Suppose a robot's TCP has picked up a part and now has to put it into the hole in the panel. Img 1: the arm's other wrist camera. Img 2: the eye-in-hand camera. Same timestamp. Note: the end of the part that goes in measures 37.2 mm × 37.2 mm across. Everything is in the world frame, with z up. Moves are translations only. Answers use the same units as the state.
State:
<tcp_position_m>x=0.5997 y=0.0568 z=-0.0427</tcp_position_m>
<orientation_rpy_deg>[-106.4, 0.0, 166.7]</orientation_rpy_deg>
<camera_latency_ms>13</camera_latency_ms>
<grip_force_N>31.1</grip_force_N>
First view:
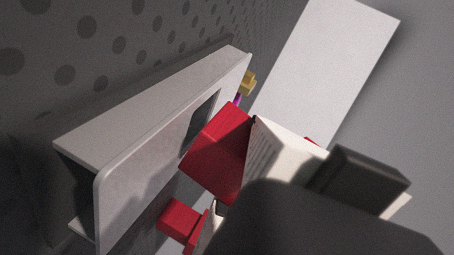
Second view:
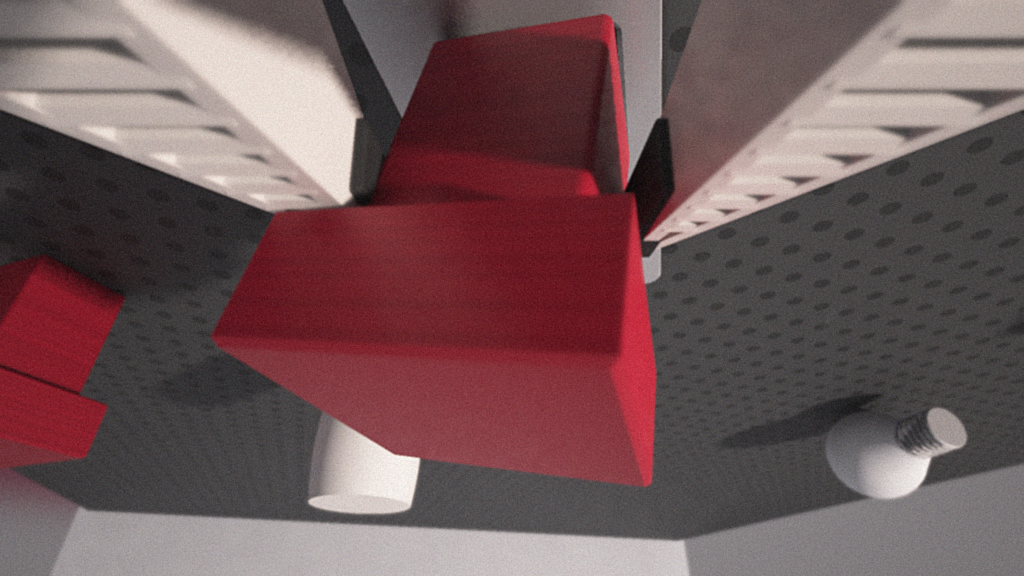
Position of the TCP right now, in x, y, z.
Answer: x=0.5997 y=0.0568 z=-0.0427
